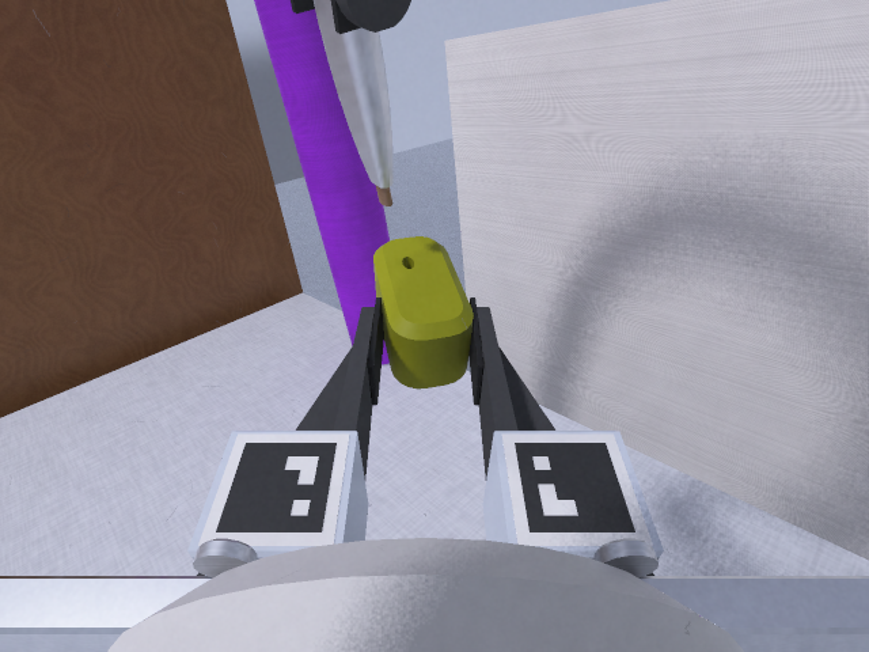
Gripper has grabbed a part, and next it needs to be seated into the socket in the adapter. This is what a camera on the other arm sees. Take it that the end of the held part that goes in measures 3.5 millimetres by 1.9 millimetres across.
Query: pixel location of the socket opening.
(408, 262)
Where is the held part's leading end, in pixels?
(386, 202)
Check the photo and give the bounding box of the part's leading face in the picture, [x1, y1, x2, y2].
[379, 197, 393, 206]
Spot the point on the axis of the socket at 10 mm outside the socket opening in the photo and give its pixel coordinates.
(407, 219)
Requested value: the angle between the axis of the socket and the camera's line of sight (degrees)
52 degrees
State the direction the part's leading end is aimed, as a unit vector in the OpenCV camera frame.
[0.12, 0.63, 0.77]
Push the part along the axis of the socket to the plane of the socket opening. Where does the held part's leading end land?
(388, 255)
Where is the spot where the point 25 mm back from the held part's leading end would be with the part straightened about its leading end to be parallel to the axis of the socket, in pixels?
(378, 53)
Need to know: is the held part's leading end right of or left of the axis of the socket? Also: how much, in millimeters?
left, 4.0 mm
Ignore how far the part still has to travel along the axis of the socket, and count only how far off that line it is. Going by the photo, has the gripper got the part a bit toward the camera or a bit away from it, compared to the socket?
A bit away from the camera, 2.5 mm.
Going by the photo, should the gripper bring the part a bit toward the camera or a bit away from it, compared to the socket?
A bit toward the camera, 2.5 mm.
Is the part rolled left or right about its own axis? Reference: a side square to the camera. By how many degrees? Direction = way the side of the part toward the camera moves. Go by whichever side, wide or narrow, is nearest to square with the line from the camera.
Unclear from this view: somewhere between 17 degrees right and 47 degrees right. A closer look or another angle would help.
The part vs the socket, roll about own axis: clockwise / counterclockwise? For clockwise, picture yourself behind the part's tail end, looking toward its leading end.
counterclockwise
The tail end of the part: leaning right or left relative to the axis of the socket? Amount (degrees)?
left, 8 degrees
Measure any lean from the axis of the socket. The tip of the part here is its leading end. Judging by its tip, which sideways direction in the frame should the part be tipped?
Left
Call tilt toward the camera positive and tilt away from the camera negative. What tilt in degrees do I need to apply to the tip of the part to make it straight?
+5°
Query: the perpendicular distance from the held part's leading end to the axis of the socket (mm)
4.7 mm
